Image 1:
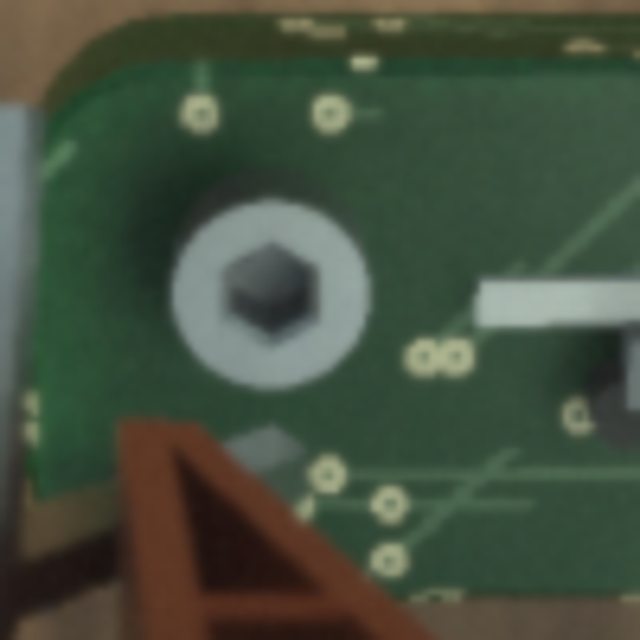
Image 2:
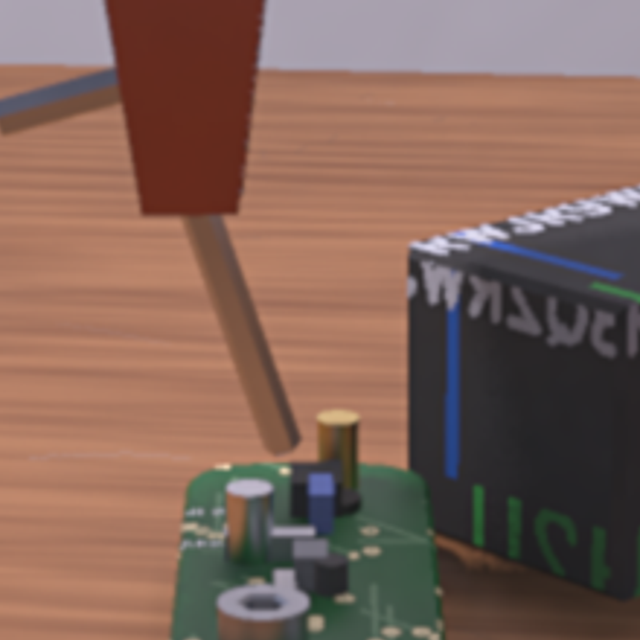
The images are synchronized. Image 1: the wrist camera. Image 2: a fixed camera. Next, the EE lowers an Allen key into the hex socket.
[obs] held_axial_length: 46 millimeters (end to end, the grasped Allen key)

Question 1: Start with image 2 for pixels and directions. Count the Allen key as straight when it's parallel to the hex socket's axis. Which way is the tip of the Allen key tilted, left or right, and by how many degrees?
Right, 17 degrees
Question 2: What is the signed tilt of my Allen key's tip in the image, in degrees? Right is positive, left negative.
17°
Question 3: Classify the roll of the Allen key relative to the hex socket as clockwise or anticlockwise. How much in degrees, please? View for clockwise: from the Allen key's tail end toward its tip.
1° clockwise
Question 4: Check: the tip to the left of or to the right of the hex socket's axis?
Right
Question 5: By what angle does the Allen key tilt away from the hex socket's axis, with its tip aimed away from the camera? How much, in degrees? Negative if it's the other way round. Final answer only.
14
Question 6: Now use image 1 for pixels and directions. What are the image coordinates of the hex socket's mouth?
(271, 295)
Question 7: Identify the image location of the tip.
(272, 471)
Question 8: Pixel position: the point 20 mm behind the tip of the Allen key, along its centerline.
(154, 516)
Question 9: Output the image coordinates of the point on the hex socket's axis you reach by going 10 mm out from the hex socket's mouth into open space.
(272, 367)
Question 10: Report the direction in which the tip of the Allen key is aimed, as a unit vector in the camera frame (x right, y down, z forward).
[0.30, 0.02, 0.95]
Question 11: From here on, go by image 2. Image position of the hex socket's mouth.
(263, 602)
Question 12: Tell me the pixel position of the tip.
(284, 446)
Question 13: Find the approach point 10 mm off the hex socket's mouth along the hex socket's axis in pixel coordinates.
(262, 510)
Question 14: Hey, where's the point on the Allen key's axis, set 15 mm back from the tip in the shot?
(240, 325)
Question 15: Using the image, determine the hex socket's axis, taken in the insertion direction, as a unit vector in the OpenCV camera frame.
[0.01, 0.97, 0.25]
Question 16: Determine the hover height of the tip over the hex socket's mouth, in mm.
16.9
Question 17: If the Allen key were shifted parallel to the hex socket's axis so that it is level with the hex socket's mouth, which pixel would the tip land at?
(285, 602)
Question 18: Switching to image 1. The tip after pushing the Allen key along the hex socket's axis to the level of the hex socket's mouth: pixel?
(269, 340)
